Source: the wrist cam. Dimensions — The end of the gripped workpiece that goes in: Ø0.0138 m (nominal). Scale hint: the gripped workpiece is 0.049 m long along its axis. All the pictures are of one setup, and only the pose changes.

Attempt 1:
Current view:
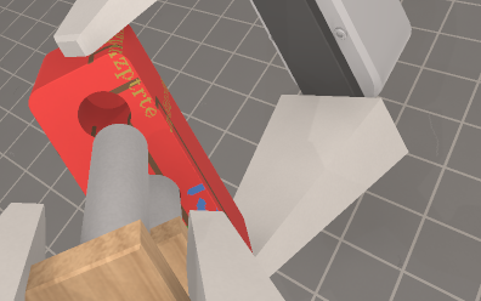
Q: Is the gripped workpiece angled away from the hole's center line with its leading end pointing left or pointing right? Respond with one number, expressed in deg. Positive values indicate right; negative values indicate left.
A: 0
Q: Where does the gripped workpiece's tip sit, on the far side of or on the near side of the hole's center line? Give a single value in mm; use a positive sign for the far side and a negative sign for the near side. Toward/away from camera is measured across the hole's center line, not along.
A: 1
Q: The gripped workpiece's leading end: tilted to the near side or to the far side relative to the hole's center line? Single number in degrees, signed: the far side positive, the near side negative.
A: -1
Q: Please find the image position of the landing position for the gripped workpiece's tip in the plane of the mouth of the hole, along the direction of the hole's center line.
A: (121,121)

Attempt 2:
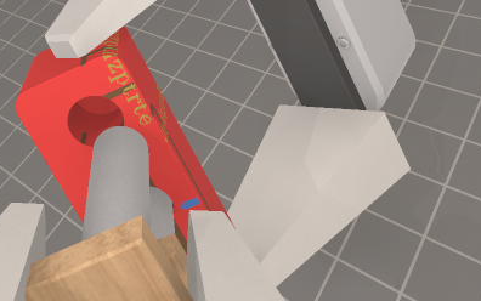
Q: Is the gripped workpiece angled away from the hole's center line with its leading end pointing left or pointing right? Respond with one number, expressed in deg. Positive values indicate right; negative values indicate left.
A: 0
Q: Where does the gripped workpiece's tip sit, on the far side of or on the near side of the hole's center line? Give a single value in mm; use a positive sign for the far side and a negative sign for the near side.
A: 5
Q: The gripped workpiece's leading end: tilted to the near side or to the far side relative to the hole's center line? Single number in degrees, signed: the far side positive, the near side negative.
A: 0
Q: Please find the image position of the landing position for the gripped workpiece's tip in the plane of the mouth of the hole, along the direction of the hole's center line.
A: (121,143)

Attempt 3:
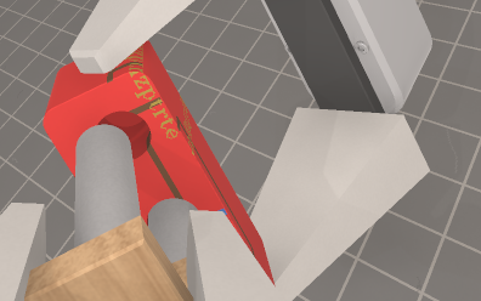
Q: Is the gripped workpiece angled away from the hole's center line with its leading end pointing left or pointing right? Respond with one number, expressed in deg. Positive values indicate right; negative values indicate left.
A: -6
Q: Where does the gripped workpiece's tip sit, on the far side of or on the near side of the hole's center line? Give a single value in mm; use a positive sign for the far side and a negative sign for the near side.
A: 1
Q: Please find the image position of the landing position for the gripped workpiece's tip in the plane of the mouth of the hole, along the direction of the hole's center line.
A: (104,138)

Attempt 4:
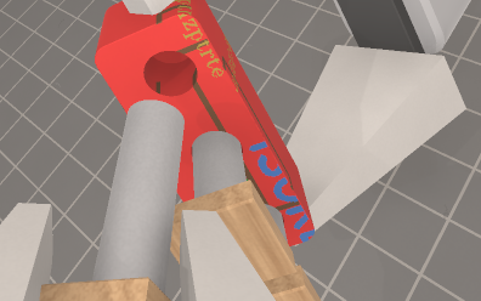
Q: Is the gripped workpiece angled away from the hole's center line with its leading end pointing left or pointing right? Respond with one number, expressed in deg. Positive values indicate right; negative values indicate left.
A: 6
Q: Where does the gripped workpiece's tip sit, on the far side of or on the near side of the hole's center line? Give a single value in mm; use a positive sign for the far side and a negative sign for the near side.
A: 0
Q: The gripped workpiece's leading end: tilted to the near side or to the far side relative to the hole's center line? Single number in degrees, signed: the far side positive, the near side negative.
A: -15
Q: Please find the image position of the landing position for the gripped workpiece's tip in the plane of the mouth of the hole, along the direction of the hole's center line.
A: (157,74)

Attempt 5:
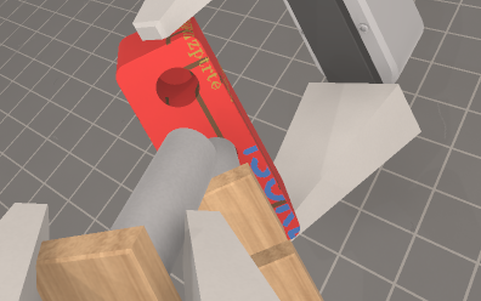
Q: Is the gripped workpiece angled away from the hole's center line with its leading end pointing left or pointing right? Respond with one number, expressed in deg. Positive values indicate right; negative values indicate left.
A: 22
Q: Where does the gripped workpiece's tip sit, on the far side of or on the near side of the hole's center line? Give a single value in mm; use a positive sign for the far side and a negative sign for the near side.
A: -8
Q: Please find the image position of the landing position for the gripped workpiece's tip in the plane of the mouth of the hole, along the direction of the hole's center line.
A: (177,65)

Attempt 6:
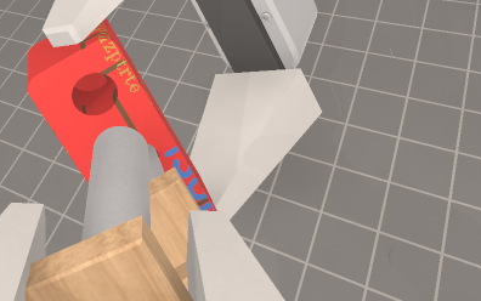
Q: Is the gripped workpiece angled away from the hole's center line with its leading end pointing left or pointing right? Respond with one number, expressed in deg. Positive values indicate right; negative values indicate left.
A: 11
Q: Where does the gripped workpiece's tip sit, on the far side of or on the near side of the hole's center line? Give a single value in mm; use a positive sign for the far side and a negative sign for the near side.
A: -3
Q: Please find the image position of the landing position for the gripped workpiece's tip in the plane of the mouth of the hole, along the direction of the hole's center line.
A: (101,84)

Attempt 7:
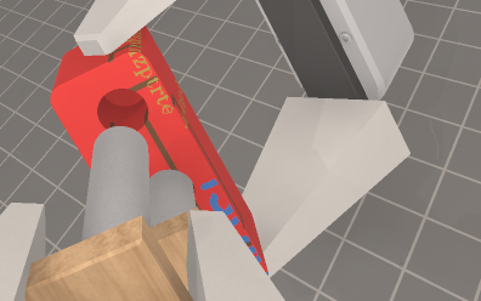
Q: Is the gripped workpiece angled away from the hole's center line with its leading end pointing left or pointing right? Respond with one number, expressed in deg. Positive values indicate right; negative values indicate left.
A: 0
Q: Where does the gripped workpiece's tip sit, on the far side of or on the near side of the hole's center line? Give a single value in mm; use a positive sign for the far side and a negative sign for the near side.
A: 0
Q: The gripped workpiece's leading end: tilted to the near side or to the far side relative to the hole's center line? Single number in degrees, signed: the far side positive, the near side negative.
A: 0
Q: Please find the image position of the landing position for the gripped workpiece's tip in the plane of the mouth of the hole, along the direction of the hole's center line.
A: (122,111)

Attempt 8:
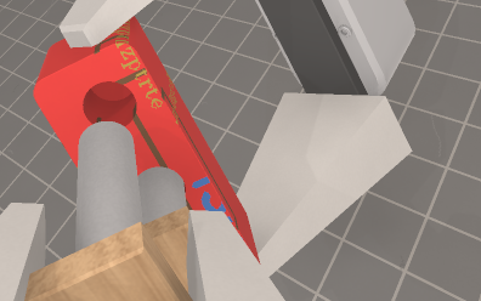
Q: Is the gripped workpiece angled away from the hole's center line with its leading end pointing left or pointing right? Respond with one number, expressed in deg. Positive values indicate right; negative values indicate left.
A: -5
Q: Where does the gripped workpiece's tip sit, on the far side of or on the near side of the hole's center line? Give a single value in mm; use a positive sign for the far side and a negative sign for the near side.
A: 4
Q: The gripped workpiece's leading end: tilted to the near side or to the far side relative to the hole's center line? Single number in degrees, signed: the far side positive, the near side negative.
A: -3
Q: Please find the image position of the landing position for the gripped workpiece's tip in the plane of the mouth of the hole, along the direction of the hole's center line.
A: (108,119)
